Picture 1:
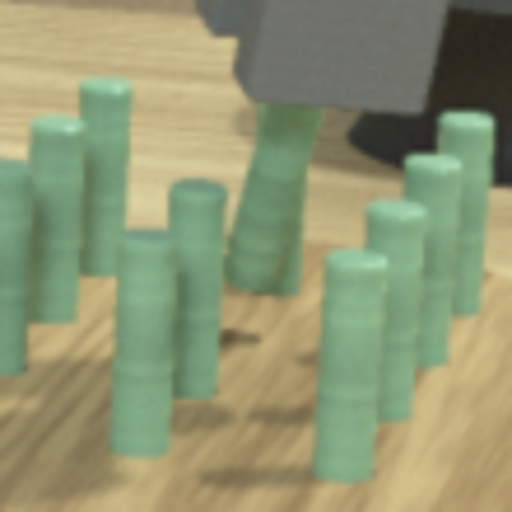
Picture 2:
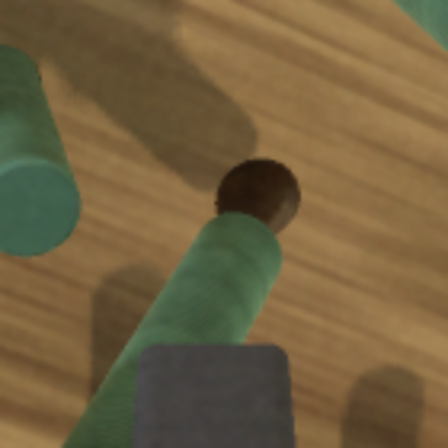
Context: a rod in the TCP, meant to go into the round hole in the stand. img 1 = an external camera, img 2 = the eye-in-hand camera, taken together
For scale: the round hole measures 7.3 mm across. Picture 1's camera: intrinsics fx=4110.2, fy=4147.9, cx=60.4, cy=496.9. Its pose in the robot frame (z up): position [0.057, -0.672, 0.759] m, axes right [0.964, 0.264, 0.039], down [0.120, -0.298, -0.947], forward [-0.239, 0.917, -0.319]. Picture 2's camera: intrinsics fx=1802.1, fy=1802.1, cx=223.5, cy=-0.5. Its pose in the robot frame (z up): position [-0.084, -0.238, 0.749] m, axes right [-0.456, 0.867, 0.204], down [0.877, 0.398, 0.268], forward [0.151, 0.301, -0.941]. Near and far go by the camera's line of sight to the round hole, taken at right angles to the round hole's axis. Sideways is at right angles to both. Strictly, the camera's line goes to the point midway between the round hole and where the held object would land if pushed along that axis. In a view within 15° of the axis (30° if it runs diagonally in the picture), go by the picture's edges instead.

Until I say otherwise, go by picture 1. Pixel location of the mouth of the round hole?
(232, 337)
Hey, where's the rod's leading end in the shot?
(246, 274)
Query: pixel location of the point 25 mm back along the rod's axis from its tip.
(291, 121)
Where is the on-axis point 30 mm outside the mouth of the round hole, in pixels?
(245, 103)
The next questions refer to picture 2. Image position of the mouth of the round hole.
(258, 199)
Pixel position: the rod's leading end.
(240, 251)
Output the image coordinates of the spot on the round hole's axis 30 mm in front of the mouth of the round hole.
(357, 365)
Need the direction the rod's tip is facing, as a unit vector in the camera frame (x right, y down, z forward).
[0.26, -0.31, 0.91]
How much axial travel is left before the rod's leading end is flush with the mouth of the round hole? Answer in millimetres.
9.2 mm
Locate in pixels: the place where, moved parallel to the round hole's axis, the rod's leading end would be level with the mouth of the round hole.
(216, 207)
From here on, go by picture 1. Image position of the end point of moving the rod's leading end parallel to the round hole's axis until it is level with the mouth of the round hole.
(243, 345)
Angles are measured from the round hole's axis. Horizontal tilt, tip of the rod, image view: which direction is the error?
Left
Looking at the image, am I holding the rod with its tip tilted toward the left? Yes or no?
Yes
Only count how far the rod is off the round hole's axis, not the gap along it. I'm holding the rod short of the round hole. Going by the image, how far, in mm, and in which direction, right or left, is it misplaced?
1.3 mm, right
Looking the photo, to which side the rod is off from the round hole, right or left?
Right
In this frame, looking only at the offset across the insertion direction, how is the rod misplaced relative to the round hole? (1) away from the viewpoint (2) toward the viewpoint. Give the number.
2
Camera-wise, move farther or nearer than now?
Farther
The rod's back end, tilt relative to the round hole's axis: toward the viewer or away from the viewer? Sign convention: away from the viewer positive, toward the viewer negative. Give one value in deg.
-26
